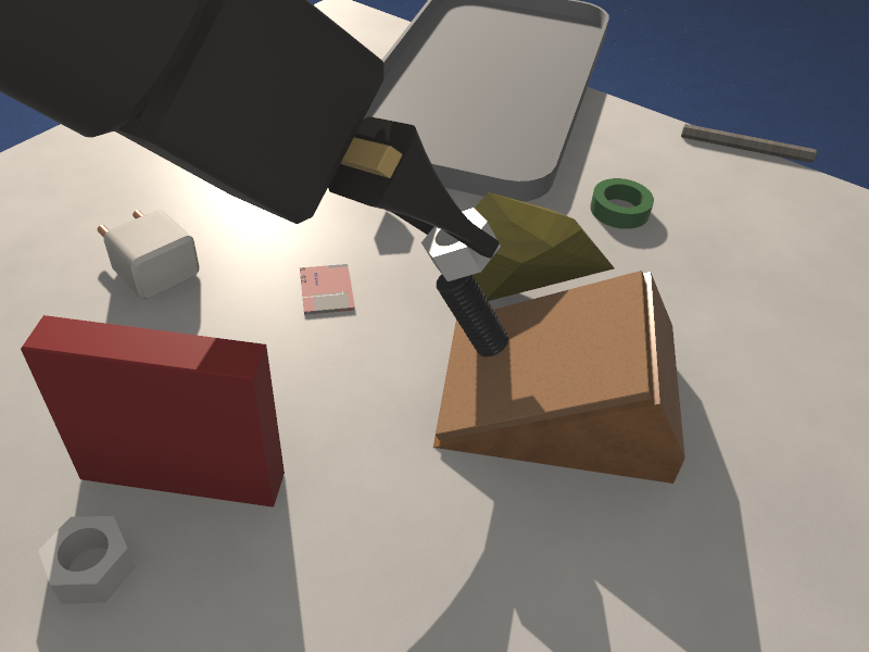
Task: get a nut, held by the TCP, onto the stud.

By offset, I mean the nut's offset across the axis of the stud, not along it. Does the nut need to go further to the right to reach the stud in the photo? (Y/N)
N

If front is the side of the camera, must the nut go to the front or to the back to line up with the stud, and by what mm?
To the front, 5.2 mm.

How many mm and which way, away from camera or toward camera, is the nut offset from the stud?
5.2 mm away from the camera.
